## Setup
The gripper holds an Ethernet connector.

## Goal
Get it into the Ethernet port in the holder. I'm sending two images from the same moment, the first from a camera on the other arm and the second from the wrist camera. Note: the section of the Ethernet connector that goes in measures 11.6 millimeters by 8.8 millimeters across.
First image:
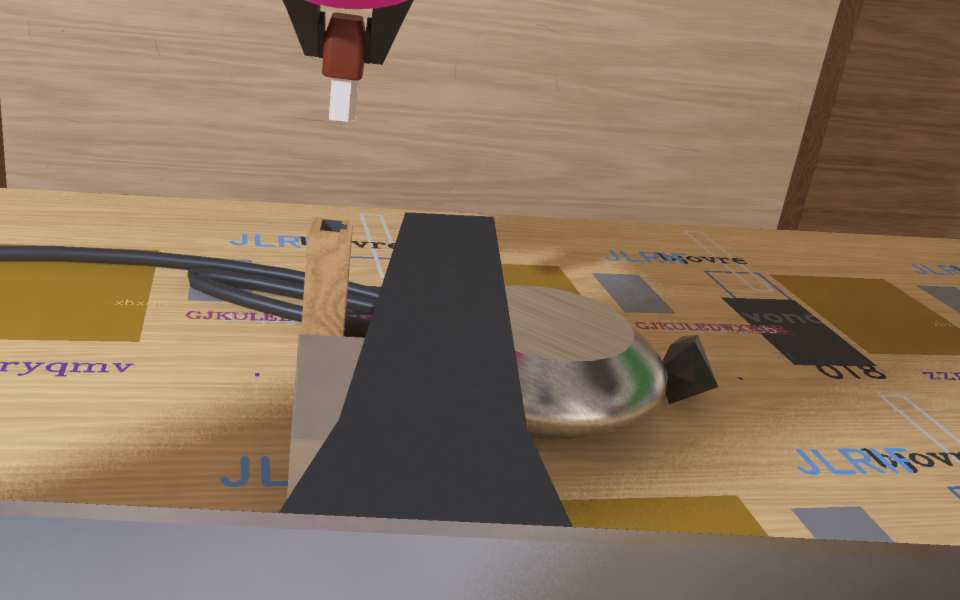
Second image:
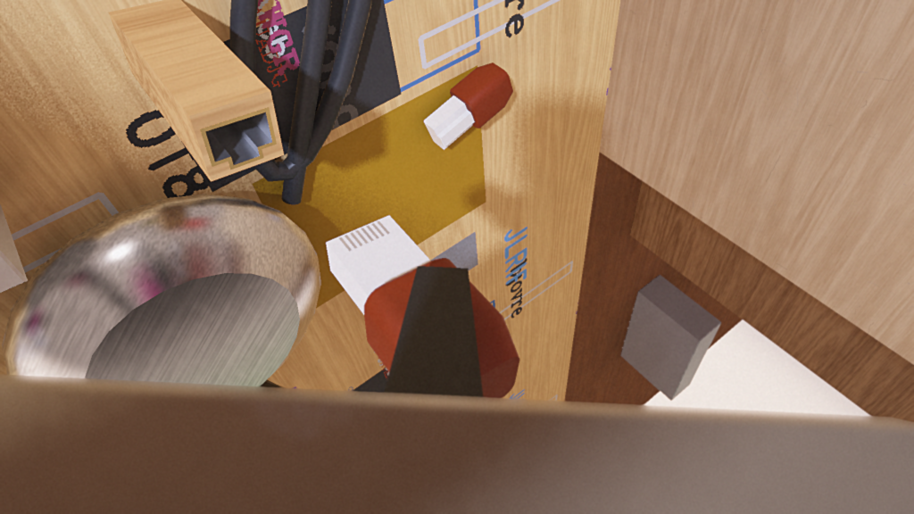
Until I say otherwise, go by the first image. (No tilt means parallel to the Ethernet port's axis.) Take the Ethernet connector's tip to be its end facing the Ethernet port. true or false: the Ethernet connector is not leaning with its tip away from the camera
false

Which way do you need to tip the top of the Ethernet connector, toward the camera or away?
away

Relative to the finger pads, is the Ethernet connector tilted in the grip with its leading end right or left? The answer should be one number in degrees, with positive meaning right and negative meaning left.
0

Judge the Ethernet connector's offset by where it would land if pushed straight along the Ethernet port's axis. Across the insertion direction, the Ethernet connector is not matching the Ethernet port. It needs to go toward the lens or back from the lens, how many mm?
Toward the lens, 4.1 mm.

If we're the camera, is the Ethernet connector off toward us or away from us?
away from us
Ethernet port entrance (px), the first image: x=331, y=225
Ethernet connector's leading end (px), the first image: x=339, y=117
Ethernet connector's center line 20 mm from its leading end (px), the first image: x=343, y=59
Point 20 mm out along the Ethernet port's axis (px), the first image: x=335, y=172
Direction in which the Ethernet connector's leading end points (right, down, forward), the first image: [-0.14, 0.90, 0.42]
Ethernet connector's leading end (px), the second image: x=359, y=241
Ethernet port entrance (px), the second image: x=240, y=136
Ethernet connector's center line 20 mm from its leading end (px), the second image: x=425, y=321
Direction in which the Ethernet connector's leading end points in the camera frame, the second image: [-0.58, -0.61, 0.54]
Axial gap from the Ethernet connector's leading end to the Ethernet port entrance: 39.0 mm
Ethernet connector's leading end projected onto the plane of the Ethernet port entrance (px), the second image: x=259, y=130
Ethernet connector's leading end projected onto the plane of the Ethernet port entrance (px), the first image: x=331, y=221
